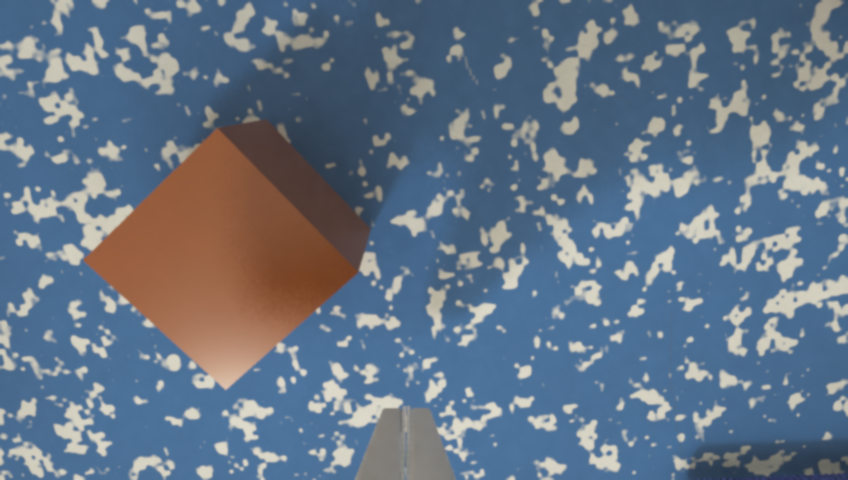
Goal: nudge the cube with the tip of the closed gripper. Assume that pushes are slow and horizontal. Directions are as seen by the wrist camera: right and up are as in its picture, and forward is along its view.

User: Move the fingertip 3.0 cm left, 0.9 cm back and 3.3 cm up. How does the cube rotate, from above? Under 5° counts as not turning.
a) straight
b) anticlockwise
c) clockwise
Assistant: a

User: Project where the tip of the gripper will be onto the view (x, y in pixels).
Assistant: [279, 294]
